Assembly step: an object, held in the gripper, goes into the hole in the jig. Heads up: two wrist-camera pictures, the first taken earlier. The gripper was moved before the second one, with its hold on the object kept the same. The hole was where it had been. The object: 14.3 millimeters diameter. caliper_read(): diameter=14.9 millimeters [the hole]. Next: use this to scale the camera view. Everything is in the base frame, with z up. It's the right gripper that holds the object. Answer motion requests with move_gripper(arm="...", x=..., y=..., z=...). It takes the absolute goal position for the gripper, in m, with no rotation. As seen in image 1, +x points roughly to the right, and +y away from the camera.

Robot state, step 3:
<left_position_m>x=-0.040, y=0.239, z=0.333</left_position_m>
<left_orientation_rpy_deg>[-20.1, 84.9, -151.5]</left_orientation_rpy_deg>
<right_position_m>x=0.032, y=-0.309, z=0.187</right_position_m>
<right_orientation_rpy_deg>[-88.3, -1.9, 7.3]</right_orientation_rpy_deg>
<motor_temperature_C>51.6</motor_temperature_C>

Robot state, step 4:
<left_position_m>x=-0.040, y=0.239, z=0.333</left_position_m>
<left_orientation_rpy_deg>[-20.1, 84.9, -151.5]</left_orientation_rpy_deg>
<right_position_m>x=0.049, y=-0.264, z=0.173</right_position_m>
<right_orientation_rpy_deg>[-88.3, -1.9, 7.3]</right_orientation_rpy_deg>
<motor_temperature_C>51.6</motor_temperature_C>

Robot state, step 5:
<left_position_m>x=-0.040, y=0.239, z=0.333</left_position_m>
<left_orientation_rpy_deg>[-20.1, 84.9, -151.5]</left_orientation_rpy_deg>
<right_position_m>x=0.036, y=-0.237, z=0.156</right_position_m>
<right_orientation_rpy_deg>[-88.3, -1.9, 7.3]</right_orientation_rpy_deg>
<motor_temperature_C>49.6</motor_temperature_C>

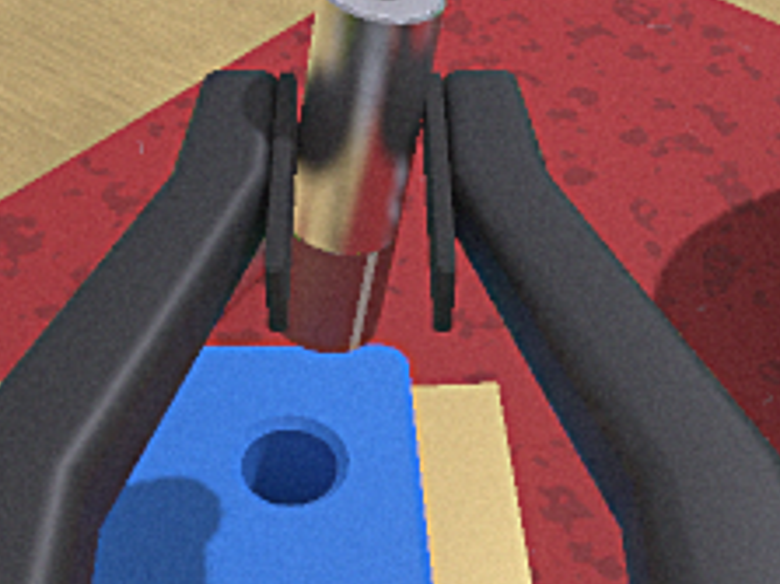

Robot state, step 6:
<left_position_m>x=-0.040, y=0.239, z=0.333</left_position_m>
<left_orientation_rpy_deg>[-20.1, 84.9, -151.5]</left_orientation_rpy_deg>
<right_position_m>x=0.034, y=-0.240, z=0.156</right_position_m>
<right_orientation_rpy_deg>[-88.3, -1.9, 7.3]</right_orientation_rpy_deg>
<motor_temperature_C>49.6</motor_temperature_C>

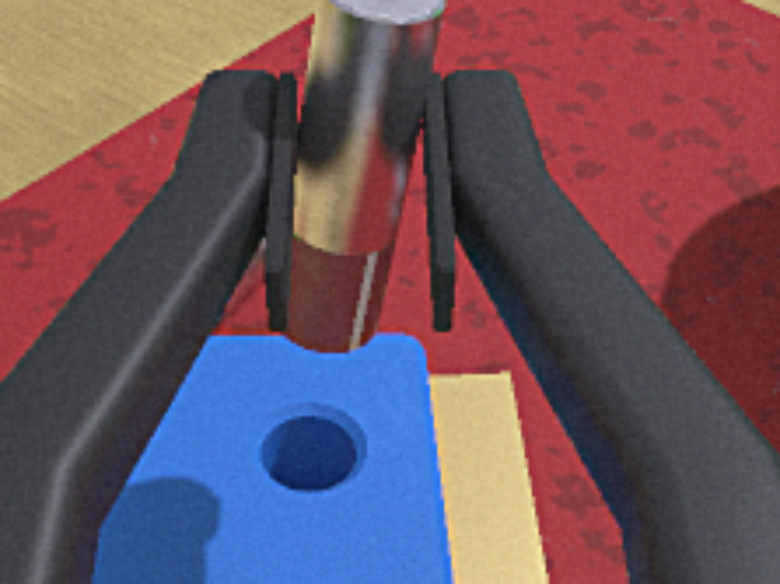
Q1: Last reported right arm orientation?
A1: [-88.3, -1.9, 7.3]

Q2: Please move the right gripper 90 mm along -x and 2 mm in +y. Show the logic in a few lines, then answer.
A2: Now at x=0.034, y=-0.240, z=0.156
Move by x=-0.090, y=0.002, z=0.000
x: 0.034 - 0.090 = -0.056
y: -0.240 + 0.002 = -0.238
z: 0.156 + 0.000 = 0.156
=> move_gripper(arm="right", x=-0.056, y=-0.238, z=0.156)
